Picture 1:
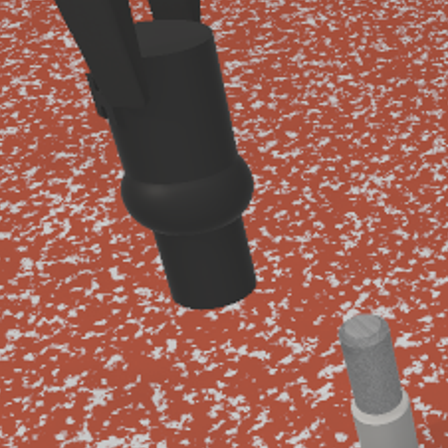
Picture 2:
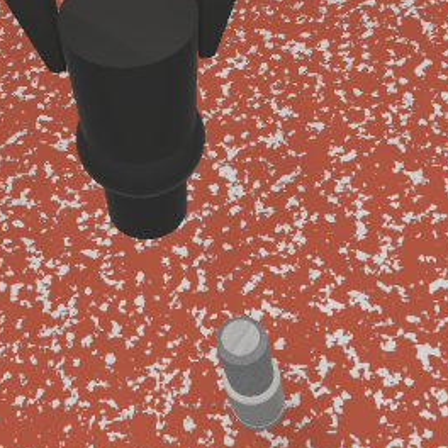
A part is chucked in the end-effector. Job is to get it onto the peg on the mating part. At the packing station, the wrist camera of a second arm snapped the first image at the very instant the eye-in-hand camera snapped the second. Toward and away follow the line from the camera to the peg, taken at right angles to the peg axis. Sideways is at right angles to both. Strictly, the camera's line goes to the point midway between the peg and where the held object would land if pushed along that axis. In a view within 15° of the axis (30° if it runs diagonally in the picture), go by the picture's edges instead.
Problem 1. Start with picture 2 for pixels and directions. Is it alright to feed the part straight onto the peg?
Not yet. Tilt the part's back end 9° left, pivoting on its lower end. Move the part 11.8 mm right and 31.7 mm toward the camera. Then guide it straight on.
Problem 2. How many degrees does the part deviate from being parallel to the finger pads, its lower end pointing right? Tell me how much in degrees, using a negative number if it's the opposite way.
0
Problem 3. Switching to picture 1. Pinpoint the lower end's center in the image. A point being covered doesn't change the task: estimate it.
(215, 288)
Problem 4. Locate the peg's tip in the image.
(362, 325)
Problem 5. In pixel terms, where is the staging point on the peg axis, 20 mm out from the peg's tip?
(350, 270)
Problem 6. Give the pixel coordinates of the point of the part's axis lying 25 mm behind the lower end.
(191, 199)
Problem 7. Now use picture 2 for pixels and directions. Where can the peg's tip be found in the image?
(240, 337)
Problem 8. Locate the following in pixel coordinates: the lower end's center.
(147, 206)
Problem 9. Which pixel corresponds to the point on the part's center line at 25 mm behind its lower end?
(141, 146)
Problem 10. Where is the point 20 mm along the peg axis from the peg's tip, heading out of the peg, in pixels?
(232, 307)
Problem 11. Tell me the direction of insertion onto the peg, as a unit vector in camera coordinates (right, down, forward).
[0.18, 0.48, 0.86]
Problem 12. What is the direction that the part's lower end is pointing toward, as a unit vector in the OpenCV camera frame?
[0.03, 0.51, 0.86]
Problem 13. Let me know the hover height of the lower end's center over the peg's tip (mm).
26.7
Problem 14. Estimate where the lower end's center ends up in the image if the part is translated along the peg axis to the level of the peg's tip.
(166, 254)
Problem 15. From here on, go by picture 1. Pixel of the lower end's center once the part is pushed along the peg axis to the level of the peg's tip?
(241, 363)
